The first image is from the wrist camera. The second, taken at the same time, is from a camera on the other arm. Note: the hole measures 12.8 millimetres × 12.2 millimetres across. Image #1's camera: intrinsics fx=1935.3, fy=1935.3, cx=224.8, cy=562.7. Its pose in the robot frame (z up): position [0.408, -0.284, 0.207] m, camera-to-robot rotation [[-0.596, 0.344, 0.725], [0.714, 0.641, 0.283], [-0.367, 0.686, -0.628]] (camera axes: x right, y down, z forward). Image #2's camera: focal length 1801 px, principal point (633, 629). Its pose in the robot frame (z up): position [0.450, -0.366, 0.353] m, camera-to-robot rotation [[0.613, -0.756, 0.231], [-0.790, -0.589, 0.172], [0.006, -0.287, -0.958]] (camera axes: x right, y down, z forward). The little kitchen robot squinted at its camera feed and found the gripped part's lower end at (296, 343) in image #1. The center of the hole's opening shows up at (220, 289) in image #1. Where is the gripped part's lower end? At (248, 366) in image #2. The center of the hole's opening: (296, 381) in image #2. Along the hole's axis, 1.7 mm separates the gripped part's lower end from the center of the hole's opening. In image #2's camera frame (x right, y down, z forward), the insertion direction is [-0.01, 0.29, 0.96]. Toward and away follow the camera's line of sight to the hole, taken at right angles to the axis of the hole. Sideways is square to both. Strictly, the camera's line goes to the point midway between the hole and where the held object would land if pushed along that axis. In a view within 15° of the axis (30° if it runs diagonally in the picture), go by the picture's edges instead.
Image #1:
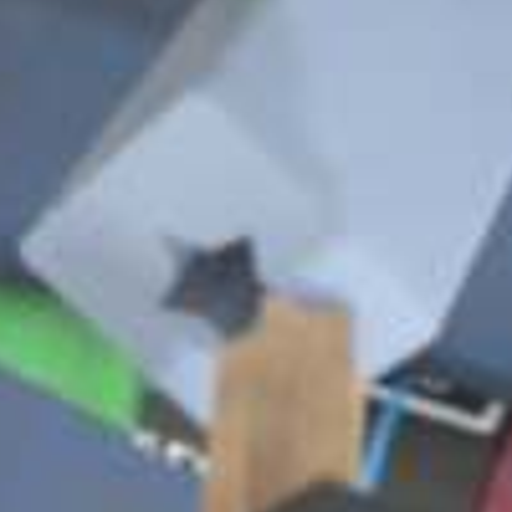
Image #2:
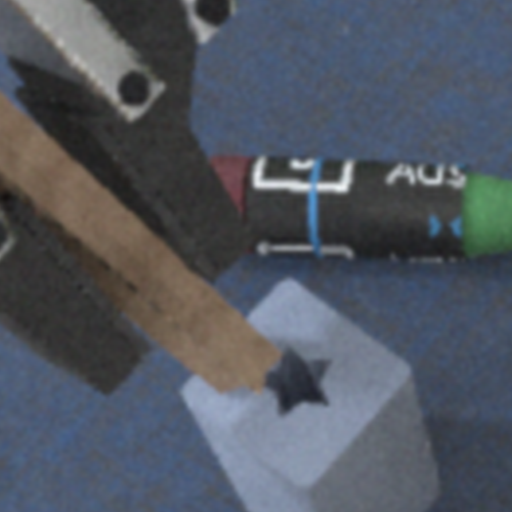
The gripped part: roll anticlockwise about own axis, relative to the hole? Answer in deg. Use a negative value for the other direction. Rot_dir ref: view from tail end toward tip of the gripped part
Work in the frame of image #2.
-25
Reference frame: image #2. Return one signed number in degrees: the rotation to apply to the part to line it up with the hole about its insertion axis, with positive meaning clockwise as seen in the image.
-25
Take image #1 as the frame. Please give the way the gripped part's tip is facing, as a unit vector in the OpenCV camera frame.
[0.07, -0.76, 0.65]
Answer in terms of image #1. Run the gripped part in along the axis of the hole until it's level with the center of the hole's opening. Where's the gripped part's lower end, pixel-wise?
(304, 330)
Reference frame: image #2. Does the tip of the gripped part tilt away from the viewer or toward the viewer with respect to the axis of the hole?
toward
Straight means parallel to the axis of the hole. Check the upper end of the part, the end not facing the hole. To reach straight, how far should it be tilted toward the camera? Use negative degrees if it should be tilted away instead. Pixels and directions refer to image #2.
9°
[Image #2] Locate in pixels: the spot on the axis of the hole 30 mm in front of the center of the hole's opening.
(258, 290)
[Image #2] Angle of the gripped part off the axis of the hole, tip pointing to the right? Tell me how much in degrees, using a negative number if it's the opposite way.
15
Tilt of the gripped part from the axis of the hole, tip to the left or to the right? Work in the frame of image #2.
right
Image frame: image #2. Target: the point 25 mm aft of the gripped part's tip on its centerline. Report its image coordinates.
(162, 290)
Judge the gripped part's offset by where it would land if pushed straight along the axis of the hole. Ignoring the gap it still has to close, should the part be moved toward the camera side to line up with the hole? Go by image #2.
Yes
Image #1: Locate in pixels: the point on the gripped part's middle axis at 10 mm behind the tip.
(290, 435)
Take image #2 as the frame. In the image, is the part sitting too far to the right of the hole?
No
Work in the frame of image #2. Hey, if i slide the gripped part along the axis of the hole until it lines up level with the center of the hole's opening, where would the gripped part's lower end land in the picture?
(251, 371)
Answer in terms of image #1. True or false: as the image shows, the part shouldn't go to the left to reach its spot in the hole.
False
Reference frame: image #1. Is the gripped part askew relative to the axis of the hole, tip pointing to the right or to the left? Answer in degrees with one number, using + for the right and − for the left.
-17
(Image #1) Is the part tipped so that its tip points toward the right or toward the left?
Its tip points toward the left.
